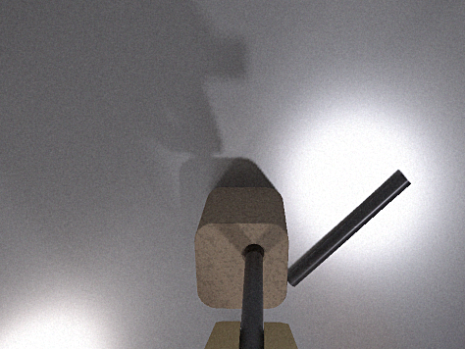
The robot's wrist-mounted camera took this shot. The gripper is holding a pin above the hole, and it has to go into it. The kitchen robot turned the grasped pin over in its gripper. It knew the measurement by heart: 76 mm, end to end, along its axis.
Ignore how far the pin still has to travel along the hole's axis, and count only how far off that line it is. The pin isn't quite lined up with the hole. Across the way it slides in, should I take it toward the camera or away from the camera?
toward
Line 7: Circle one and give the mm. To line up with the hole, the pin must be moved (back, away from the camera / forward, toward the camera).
Forward, toward the camera, 0.7 mm
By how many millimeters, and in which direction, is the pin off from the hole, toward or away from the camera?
0.7 mm away from the camera
